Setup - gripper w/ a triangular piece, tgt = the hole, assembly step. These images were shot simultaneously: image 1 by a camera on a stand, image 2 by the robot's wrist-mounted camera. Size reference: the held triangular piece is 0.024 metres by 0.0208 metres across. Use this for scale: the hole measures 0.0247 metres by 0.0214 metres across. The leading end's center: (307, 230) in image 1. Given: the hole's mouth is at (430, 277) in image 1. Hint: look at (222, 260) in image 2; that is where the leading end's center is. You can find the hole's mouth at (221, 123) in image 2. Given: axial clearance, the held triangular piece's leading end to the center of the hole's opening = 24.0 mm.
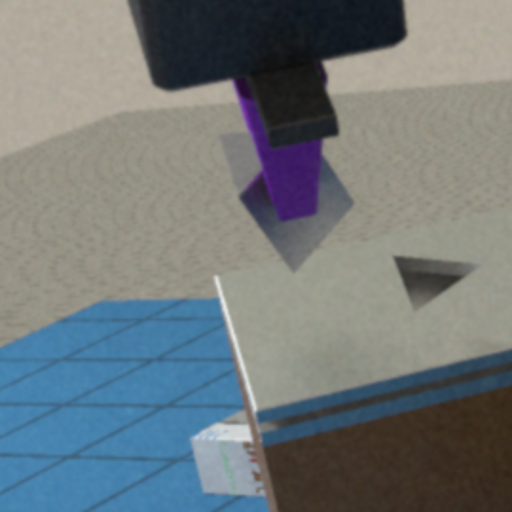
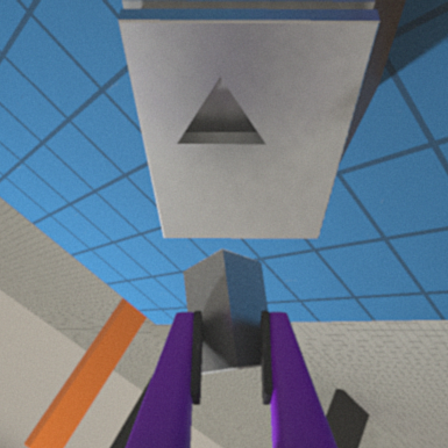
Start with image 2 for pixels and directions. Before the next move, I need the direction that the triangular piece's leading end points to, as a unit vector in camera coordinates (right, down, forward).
[-0.13, -0.97, 0.20]

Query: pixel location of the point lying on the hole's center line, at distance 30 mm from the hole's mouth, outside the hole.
(219, 214)

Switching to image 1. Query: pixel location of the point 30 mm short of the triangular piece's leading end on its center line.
(255, 156)

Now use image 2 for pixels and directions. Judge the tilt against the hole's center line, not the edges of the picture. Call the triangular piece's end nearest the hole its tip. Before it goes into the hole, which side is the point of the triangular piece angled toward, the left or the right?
It's angled toward the left.

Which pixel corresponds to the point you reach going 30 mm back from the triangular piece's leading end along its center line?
(235, 364)

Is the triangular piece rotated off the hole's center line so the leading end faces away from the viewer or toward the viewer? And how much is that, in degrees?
Toward, 18°

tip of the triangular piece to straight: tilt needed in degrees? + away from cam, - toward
+18°

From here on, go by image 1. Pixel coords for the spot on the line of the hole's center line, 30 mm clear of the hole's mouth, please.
(417, 184)

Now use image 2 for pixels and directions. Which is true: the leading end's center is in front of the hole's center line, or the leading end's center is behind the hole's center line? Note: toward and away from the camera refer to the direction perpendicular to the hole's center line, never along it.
Behind

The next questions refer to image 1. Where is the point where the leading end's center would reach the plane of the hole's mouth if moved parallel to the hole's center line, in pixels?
(320, 303)

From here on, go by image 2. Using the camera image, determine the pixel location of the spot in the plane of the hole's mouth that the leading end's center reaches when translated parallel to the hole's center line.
(223, 195)
